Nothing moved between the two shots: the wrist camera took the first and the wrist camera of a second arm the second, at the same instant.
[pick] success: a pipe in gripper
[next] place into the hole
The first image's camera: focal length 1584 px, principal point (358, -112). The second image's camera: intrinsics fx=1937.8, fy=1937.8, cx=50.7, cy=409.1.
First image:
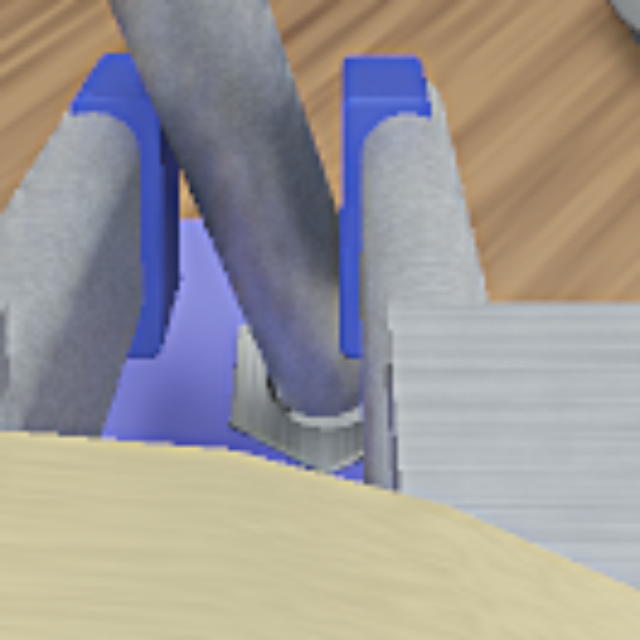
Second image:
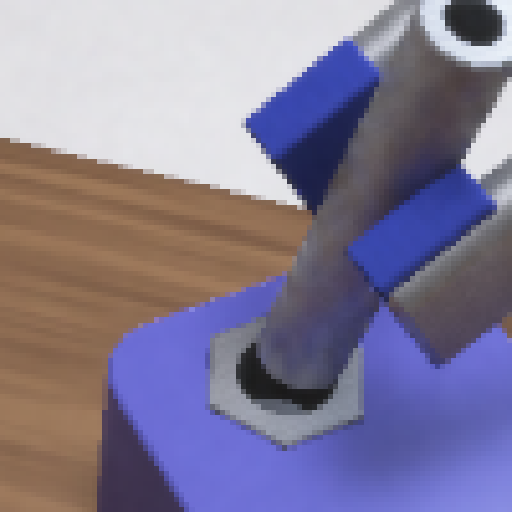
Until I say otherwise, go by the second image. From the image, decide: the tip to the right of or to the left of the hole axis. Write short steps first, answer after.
Tip at (302, 350), hole at (286, 374)
Gap along the axis ≈ 4.7 mm
Pushed straight in, it lands at (298, 369)
Its miss has a component of 10.7 px to the right
Scale that way ≈ 6.6 px/mm
Offset = 10.7 / 6.6 = 1.6 mm
So: right
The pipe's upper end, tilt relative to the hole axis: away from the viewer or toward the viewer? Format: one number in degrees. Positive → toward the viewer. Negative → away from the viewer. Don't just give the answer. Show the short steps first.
Tip at (302, 350)
50 mm back along its center line: (406, 149)
If it were straight, that would be at (351, 108)
The difference has a component of 25.4 px toward the viewer
At about 5.39 px/mm, that's 25.4 / 5.39 = 4.7 mm
Its upper end leans asin(4.7 / 50) = 5° that way, so its tip points away from the viewer
So: 5
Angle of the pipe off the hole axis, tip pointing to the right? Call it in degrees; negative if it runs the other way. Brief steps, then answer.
Tip at (302, 350)
50 mm back along its center line: (406, 149)
If it were straight, that would be at (351, 108)
The difference has a component of 62.1 px to the right
At about 7.8 px/mm, that's 62.1 / 7.8 = 8.0 mm
Its upper end leans asin(8.0 / 50) = 9° that way, so its tip points to the left
So: -9
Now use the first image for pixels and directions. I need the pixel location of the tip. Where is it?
(328, 364)
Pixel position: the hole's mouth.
(329, 372)
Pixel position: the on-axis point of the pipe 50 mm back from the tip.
(226, 98)
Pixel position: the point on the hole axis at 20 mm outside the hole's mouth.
(324, 269)
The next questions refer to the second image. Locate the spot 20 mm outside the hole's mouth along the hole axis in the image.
(303, 288)
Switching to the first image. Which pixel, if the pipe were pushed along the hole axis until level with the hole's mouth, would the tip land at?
(329, 387)
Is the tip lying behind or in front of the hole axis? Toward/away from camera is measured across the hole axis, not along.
in front
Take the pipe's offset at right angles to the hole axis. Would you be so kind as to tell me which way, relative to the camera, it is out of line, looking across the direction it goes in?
Toward the camera
